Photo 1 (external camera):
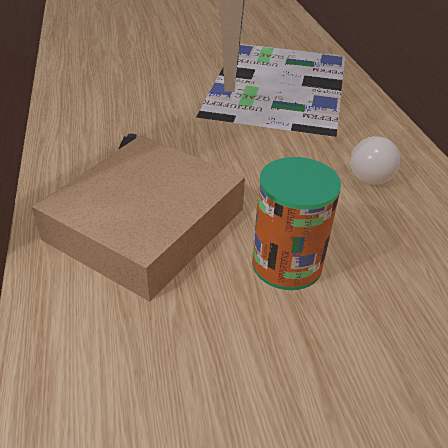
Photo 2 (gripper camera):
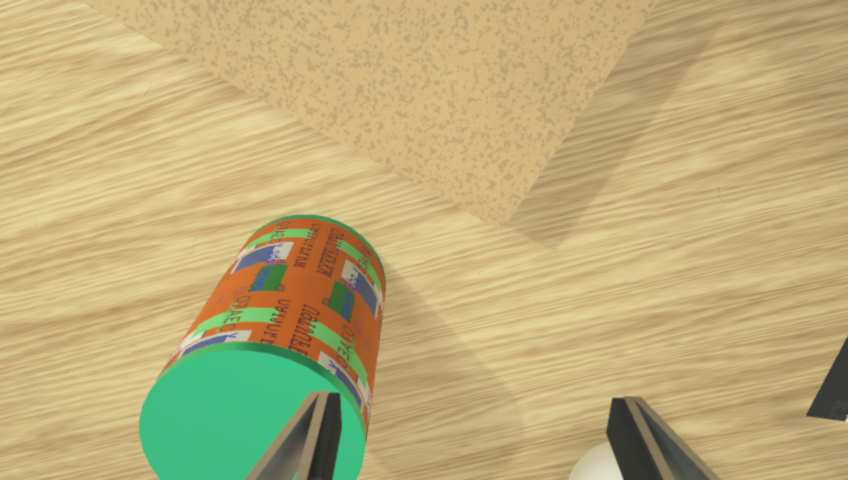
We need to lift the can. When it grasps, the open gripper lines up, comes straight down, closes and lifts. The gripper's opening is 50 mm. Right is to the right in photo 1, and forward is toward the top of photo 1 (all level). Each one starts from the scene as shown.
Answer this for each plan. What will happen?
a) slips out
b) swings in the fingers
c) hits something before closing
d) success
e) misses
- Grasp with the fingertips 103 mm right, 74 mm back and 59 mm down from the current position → e
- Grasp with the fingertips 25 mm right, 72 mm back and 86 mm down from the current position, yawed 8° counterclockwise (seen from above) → a
